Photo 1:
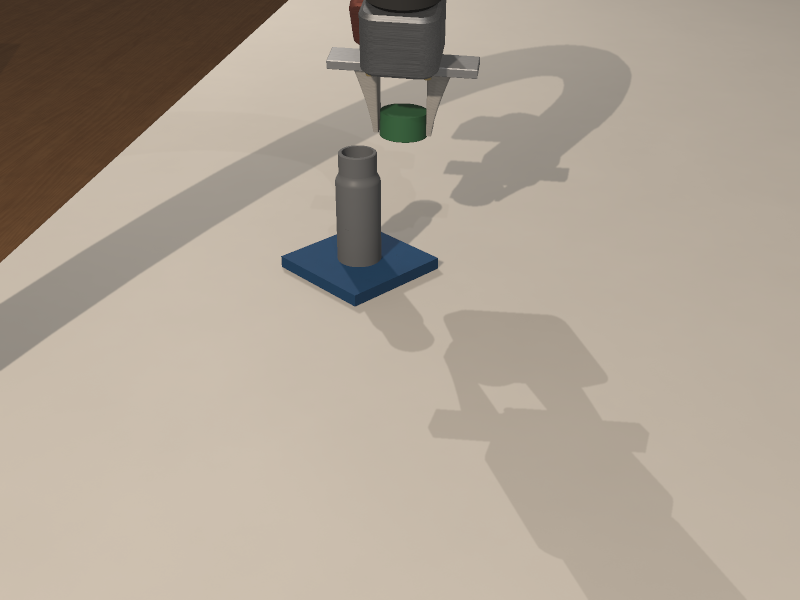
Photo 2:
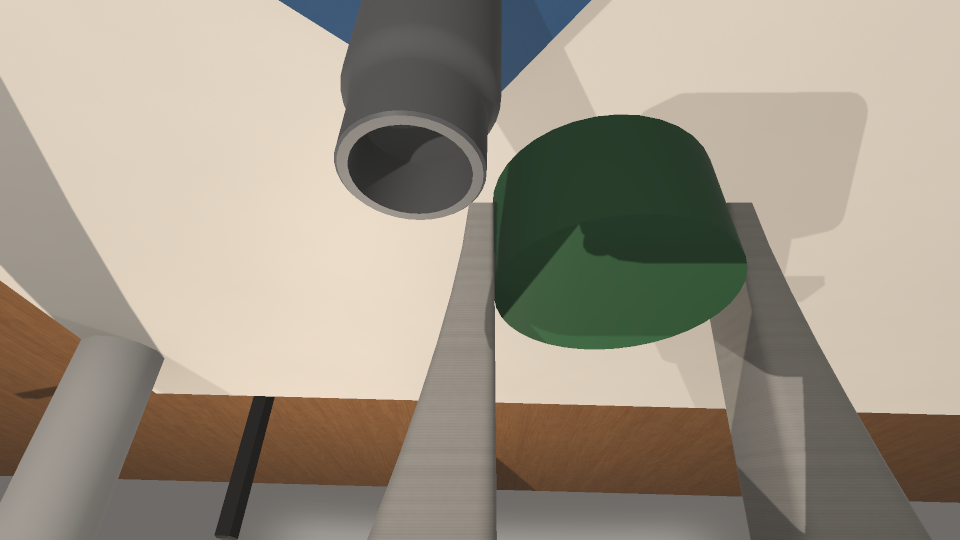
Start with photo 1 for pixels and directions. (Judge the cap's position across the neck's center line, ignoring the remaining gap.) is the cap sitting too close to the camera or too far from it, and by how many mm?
too far from the camera, 1.6 mm

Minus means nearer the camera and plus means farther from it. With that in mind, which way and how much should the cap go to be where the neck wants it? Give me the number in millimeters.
-1.6 mm

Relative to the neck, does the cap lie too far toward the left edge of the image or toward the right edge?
It lies too far toward the right edge.

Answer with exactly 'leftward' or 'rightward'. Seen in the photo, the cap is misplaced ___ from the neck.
rightward

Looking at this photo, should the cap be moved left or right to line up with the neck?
It should be moved left.

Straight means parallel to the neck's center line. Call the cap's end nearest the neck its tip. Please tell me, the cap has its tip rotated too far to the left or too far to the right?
Too far to the left.

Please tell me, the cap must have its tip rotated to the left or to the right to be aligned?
To the right.
